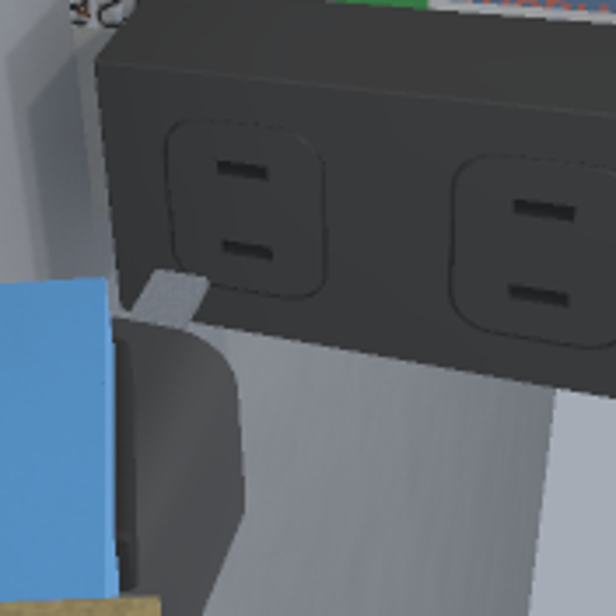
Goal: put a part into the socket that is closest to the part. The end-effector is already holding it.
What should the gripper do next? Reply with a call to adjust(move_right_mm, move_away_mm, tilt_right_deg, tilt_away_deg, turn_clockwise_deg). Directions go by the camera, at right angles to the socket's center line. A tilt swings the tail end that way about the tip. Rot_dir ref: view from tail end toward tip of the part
adjust(0.0, 0.2, 0, 0, 0)
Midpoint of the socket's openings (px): [244, 210]
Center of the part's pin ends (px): [186, 319]
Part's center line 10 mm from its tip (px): [157, 373]
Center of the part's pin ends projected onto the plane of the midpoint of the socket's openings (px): [244, 209]
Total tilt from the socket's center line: 1°
